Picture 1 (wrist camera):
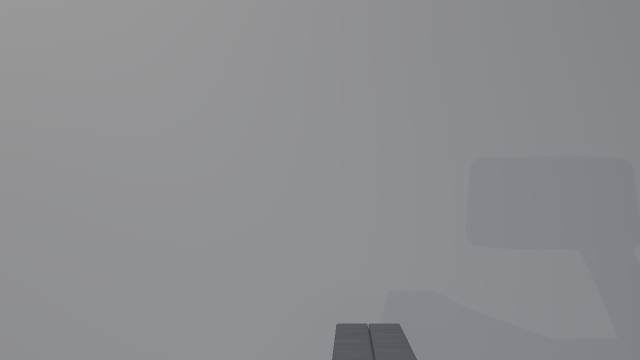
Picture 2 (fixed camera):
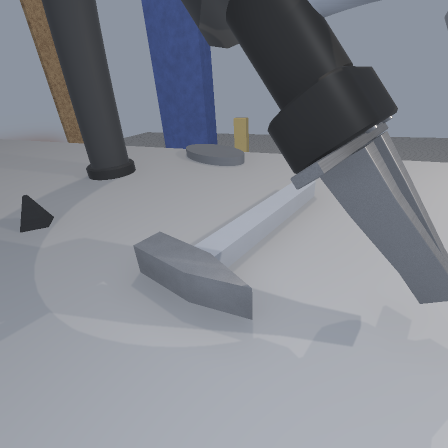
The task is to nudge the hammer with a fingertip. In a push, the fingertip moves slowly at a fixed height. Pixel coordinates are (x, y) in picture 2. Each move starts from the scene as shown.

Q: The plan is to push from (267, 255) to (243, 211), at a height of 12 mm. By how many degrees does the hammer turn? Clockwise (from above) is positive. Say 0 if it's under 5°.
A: -30

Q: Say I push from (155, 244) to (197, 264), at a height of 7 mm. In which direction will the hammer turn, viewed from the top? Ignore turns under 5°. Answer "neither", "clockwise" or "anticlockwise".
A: neither

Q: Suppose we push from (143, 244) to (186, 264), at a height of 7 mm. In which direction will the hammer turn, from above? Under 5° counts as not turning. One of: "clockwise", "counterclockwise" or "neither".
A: neither
